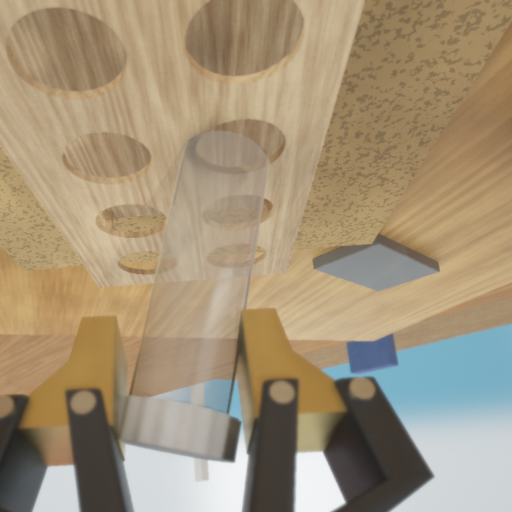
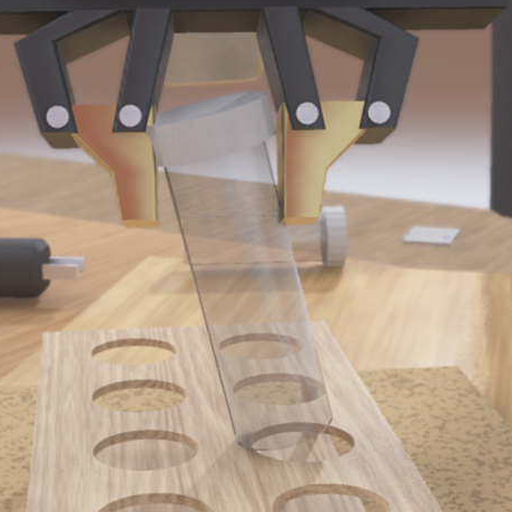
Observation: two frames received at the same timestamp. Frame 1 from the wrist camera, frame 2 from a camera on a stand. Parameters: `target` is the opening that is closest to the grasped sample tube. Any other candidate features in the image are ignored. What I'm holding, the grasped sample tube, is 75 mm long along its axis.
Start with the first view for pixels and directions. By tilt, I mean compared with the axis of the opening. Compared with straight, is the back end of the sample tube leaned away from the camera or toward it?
Toward the camera
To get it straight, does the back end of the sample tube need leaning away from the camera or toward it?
Away from the camera
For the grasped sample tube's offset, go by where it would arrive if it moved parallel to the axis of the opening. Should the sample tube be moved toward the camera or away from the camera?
away from the camera
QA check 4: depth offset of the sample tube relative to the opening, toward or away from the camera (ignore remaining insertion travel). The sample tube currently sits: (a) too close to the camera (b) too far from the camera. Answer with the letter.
a
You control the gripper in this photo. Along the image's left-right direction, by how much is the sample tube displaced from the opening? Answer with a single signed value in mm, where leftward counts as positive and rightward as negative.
+3.8 mm
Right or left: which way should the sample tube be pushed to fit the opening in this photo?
It should be pushed to the right.
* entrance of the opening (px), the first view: [240, 148]
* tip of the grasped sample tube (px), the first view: [226, 157]
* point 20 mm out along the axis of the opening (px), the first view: [246, 217]
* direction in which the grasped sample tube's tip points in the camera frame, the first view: [0.18, -0.94, 0.29]
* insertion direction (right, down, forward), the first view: [-0.05, -0.95, 0.29]
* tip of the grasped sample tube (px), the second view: [284, 430]
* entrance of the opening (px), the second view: [302, 441]
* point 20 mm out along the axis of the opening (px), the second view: [302, 355]
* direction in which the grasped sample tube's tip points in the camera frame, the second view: [0.24, 0.95, 0.18]
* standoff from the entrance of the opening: 2.5 mm
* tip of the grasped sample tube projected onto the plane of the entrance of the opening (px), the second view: [284, 441]
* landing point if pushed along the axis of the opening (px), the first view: [225, 148]
